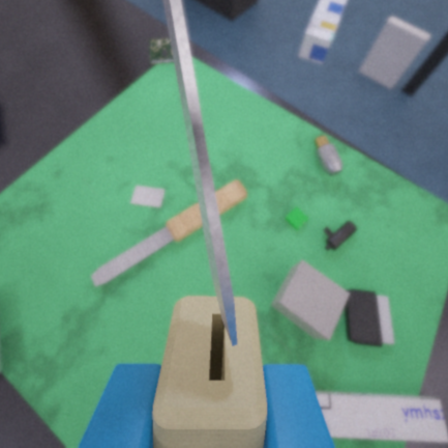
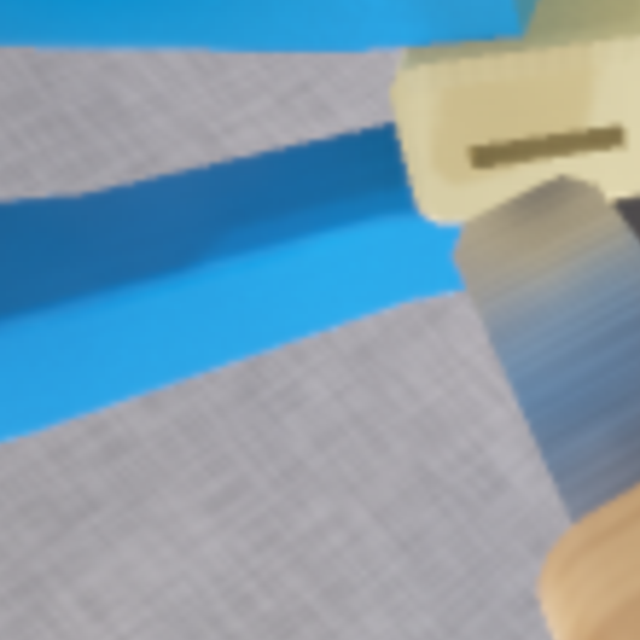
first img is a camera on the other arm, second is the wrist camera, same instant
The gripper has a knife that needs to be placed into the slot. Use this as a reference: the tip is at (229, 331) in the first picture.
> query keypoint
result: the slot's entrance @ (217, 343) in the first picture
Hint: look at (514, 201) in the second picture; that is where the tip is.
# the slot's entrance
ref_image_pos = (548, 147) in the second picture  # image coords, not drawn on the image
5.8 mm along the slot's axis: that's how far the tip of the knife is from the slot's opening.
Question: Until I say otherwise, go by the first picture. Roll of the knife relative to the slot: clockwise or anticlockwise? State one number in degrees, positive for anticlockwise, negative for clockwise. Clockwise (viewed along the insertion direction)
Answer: 13

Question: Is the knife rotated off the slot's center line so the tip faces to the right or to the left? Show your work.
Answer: Tip at (229, 331)
50 mm back along its center line: (181, 60)
If it were straight, that would be at (246, 39)
The difference has a component of 71.4 px to the left
At about 6.12 px/mm, that's 71.4 / 6.12 = 11.7 mm
Its tail end leans asin(11.7 / 50) = 14° that way, so its tip points to the right
Final answer: right

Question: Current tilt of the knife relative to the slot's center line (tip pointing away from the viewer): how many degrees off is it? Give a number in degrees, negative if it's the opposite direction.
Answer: -17

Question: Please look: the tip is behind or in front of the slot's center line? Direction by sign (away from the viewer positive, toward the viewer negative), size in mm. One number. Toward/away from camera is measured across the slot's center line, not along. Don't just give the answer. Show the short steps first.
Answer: The first picture: tip at (229, 331), slot at (217, 343)
The second picture: tip at (514, 201), slot at (548, 147)
Let g be the gap along the axis, d the offset away from the first picture's camera, and s the offset to the right in the first picture
s ≈ 2.0 mm
In the first picture it looks 1.9 mm out along the axis: 0.66 g + 0.75 d - 0.02 s = 1.9
In the second picture it looks -2.0 mm across the axis (right is positive): 0.97 d + 0.25 s = -2.0
Solving: g = 5.9 mm, d = -2.6 mm
Final answer: -2.6

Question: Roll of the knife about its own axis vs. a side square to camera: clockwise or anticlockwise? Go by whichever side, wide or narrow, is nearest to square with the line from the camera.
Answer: anticlockwise

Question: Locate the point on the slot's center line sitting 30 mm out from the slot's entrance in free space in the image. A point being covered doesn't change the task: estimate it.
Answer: (224, 200)

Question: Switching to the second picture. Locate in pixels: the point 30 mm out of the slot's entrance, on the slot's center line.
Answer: (512, 344)

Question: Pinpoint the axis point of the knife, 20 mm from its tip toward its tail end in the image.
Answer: (555, 271)

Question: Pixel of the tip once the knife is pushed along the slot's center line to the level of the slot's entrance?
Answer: (521, 167)

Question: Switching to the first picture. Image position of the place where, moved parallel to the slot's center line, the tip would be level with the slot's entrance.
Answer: (227, 356)
